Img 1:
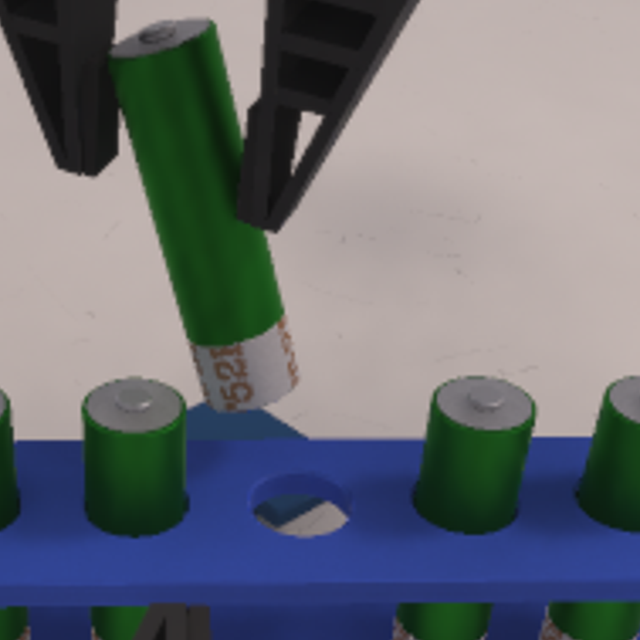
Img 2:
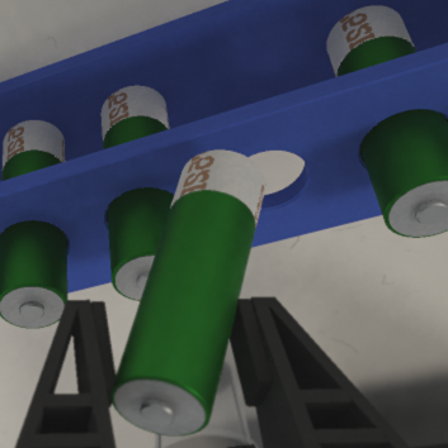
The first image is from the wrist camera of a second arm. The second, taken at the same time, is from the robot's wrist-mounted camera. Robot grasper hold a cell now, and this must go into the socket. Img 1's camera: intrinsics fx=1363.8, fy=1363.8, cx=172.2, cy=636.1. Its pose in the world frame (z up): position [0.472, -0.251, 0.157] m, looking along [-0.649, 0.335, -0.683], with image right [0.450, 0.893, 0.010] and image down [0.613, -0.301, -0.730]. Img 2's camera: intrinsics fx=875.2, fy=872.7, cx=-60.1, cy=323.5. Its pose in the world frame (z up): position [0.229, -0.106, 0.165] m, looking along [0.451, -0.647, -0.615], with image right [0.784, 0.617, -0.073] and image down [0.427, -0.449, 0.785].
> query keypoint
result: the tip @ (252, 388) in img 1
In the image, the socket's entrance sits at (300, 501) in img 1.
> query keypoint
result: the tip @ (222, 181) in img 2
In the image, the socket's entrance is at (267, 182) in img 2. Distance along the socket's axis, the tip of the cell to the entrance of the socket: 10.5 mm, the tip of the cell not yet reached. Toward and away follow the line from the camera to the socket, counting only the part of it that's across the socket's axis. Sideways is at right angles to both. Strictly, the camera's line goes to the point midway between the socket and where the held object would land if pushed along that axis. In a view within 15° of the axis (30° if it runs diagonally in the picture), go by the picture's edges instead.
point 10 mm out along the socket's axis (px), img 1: (306, 444)
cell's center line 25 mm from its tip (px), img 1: (209, 226)
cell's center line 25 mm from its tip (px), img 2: (194, 283)
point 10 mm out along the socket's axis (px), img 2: (275, 219)
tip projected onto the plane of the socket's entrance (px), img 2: (215, 141)
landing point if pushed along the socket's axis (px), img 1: (248, 448)
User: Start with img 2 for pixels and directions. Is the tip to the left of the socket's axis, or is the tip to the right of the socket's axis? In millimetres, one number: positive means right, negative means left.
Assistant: -7.4
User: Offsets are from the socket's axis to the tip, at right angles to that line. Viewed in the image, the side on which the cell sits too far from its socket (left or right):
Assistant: Left
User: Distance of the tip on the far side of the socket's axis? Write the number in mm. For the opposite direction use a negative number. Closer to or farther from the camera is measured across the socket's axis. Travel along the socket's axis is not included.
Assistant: -13.0
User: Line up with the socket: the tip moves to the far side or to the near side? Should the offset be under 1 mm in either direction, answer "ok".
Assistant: far side
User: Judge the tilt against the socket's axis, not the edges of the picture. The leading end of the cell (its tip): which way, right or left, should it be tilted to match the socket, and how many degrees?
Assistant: Left, 16°
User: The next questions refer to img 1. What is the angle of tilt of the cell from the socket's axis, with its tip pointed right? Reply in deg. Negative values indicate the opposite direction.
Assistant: 16
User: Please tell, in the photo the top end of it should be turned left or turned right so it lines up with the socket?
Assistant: right
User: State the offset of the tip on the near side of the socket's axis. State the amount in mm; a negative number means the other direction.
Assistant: -12.5
